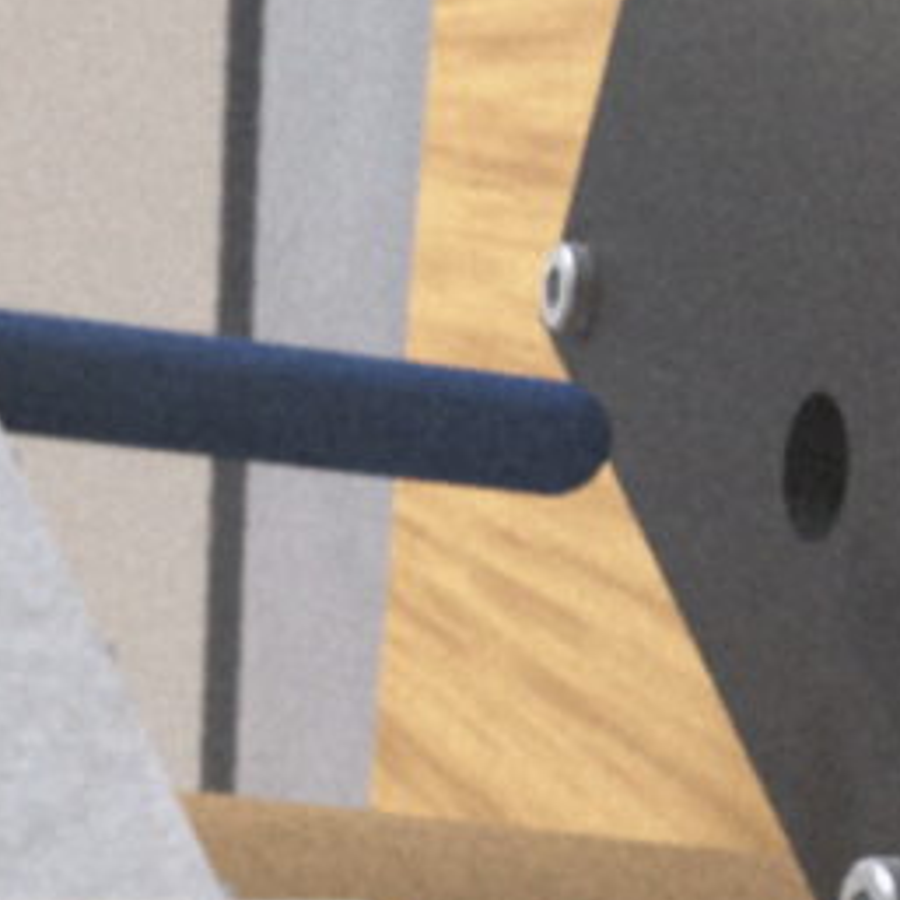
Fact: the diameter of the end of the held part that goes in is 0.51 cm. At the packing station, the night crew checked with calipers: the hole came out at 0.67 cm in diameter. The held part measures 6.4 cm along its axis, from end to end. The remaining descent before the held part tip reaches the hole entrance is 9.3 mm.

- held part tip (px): (603, 444)
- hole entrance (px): (815, 467)
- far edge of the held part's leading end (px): (590, 444)
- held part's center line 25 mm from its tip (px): (53, 377)
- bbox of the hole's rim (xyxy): [782, 391, 849, 544]
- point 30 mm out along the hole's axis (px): (132, 445)
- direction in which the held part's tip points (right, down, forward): [0.97, 0.10, 0.22]
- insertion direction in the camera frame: [1.00, 0.03, 0.07]
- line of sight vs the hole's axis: 66°
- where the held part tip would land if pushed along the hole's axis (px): (811, 451)
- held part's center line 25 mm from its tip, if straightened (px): (31, 426)
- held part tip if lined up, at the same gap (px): (606, 461)
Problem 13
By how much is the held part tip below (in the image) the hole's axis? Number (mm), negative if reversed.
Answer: -0.7
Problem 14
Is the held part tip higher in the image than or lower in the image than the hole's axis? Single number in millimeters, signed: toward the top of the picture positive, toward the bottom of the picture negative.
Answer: 0.7
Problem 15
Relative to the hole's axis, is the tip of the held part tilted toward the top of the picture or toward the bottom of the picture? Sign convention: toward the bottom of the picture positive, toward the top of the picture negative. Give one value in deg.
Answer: 5
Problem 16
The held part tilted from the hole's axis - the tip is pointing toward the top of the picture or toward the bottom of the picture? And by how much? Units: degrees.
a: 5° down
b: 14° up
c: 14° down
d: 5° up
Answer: a
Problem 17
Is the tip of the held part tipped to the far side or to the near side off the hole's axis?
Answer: far side
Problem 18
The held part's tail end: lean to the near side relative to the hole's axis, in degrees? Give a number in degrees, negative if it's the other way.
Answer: 8
